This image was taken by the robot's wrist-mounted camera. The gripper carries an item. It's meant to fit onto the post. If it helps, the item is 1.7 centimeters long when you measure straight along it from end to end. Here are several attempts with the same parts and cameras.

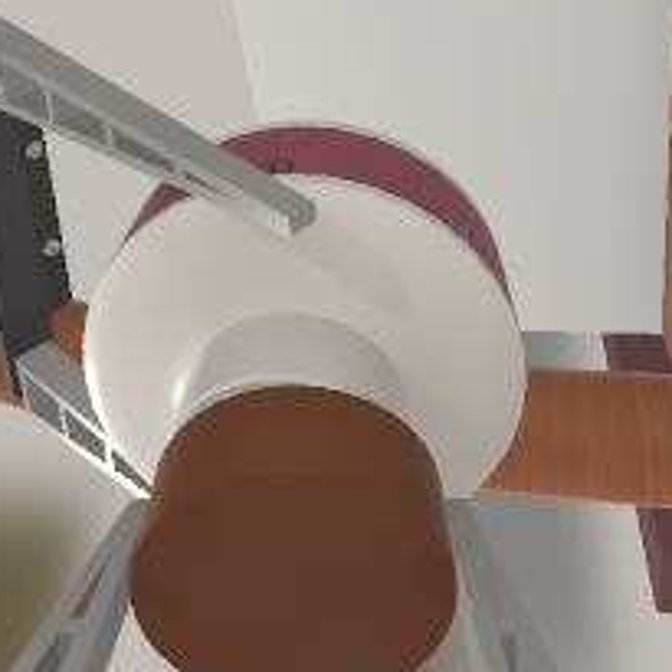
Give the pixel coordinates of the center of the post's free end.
(285, 480)
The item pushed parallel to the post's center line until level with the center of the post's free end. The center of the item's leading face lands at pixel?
(300, 474)

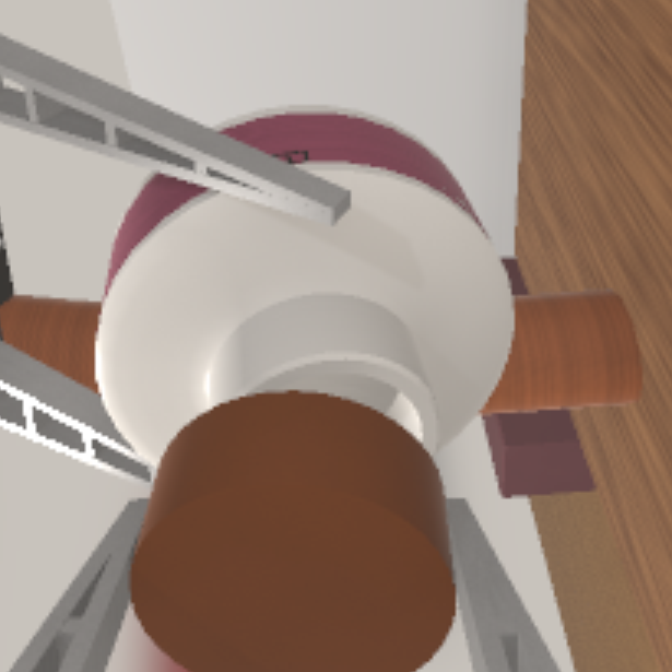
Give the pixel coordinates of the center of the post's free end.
(327, 448)
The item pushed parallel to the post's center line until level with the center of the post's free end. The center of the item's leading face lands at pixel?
(291, 433)

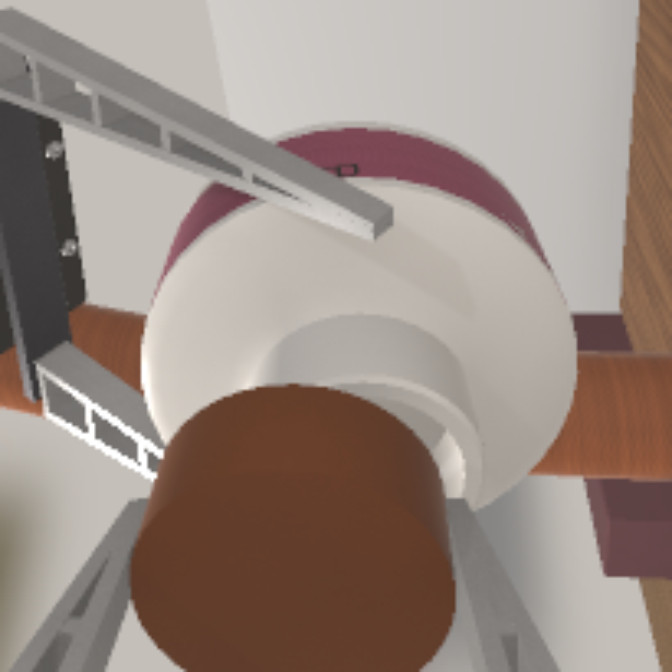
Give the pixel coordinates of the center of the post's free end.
(363, 477)
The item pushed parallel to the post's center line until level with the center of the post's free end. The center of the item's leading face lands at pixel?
(301, 461)

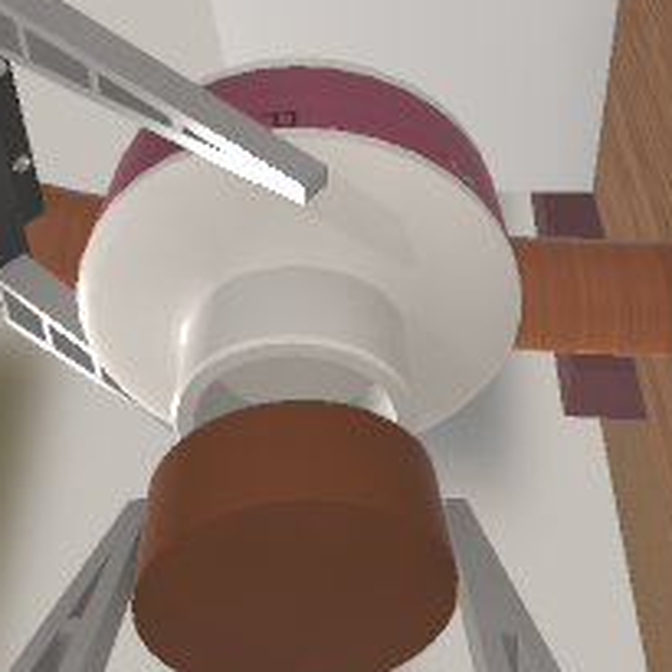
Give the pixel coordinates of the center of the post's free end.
(294, 425)
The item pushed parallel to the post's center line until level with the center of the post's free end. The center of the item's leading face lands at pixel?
(296, 437)

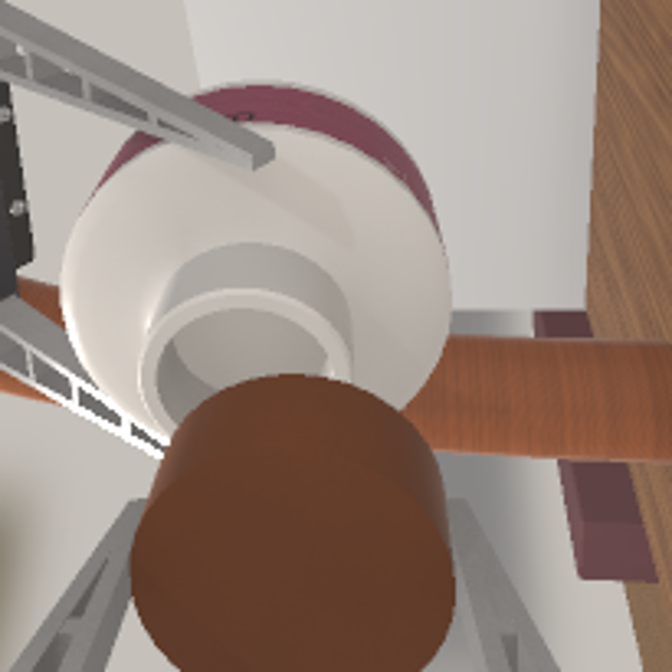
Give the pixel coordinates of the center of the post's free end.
(245, 383)
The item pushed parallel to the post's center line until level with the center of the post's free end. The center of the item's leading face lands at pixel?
(305, 380)
